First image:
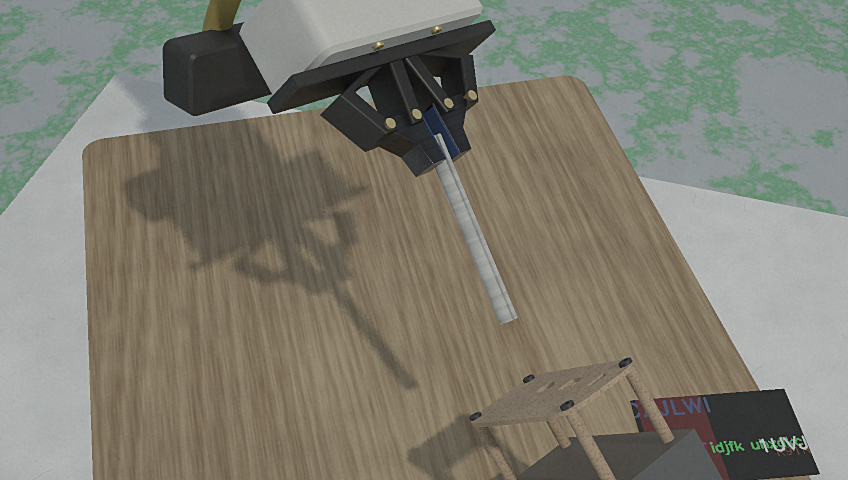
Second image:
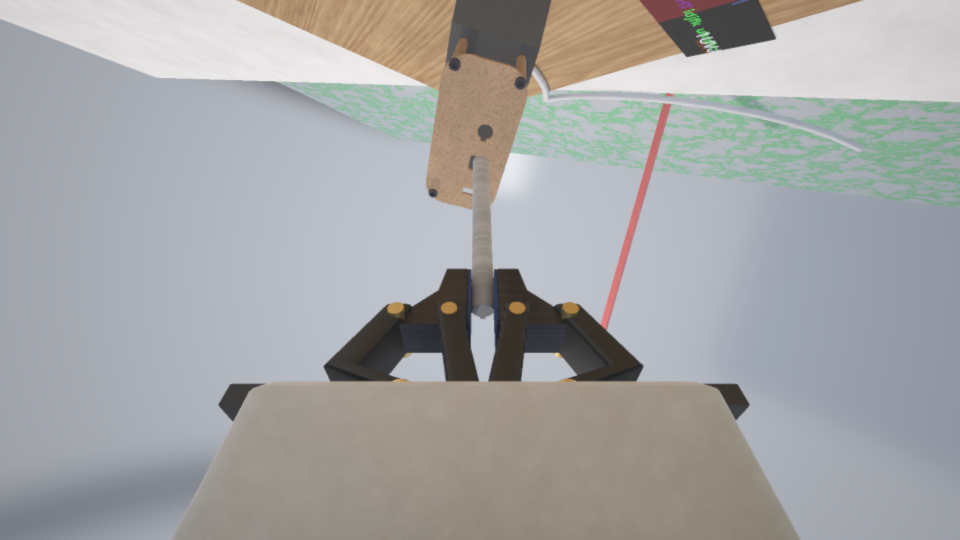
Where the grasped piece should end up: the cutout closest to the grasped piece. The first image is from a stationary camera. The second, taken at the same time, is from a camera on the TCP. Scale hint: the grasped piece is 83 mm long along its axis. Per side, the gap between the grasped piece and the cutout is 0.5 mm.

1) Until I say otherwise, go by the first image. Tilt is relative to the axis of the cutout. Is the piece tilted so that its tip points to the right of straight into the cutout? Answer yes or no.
no
